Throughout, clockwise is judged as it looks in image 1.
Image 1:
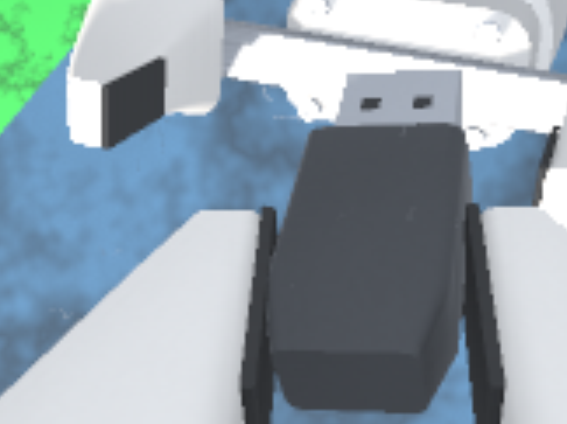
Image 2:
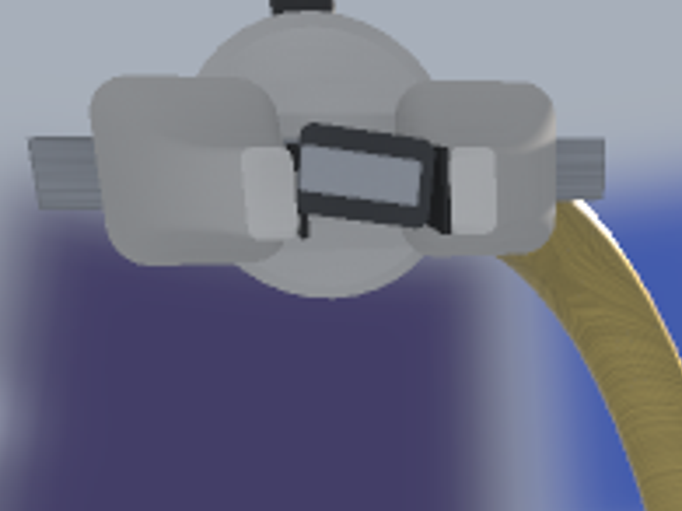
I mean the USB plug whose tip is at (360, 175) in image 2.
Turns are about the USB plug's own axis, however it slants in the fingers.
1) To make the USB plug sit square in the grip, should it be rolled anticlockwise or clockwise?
Clockwise
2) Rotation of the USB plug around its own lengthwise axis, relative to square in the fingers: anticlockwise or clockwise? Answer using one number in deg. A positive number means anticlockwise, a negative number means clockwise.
8
